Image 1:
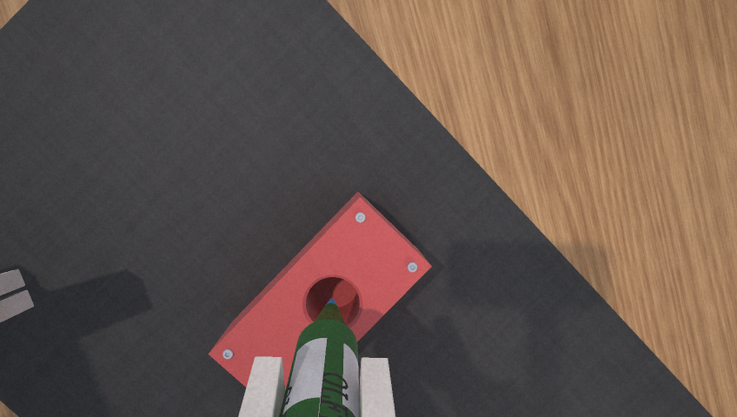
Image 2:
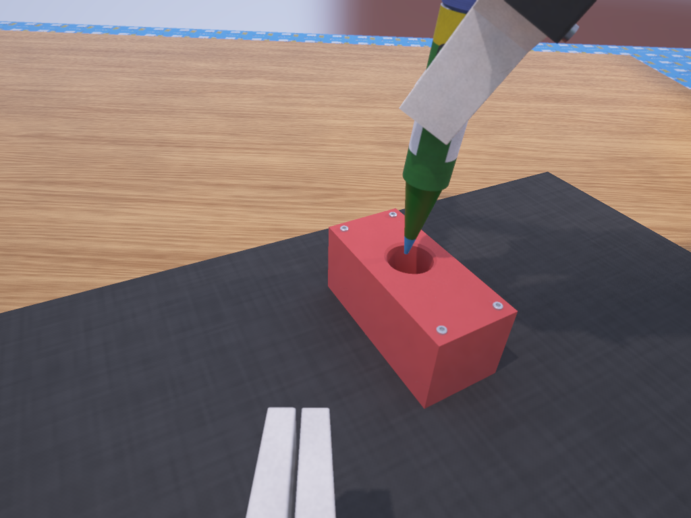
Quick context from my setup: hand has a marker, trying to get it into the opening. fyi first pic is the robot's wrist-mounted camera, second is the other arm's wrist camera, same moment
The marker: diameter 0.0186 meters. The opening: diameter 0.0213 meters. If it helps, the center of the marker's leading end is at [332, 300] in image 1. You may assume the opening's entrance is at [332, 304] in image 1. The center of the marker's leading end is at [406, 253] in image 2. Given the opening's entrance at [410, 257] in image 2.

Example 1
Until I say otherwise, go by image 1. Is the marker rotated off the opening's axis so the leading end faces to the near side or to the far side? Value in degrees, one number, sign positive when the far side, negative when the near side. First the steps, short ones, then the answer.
Leading end at [332, 300]
50 mm back along its center line: [325, 368]
If it were straight, that would be at [325, 353]
The difference has a component of 15.7 px to the far side
At about 3.45 px/mm, that's 15.7 / 3.45 = 4.6 mm
Its tail end leans asin(4.6 / 50) = 5° that way, so its leading end points to the near side
So: -5
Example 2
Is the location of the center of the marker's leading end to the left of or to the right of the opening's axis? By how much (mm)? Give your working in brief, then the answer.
Leading end at [332, 300], opening at [332, 304]
Gap along the axis ≈ 1.9 mm
Pushed straight in, it lands at [332, 299]
Its miss has a component of 1.1 px left
Scale that way ≈ 2.56 px/mm
Offset = 1.1 / 2.56 = 0.4 mm
So: 0.4 mm left
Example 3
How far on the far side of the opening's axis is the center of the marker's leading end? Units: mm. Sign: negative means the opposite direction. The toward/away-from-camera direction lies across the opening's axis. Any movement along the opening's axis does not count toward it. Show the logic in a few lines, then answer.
Image 1: leading end at [332, 300], opening at [332, 304]
Image 2: leading end at [406, 253], opening at [410, 257]
Let g be the gap along the axis, d the offset away from image 1's camera, and s the offset to the right in image 1
s ≈ -0.4 mm
In image 1 it looks -1.4 mm out along the axis: 0.3 g + 0.95 d = -1.4
In image 2 it looks 1.6 mm out along the axis: 0.8 g - 0.13 d + 0.59 s = 1.6
Solving: g = 2.0 mm, d = -2.1 mm
So: -2.1
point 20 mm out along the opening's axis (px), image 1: [330, 321]
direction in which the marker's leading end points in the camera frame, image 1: [-0.04, -0.19, 0.98]
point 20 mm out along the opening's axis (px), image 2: [416, 219]
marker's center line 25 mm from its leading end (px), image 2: [418, 206]
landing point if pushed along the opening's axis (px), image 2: [405, 256]
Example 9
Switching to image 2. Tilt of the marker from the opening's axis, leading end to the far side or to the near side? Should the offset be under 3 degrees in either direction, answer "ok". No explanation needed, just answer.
ok
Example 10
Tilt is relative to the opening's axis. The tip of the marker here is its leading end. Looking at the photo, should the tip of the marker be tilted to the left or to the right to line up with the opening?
To the right.
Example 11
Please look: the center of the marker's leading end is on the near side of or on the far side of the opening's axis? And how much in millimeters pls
0.1 mm to the far side
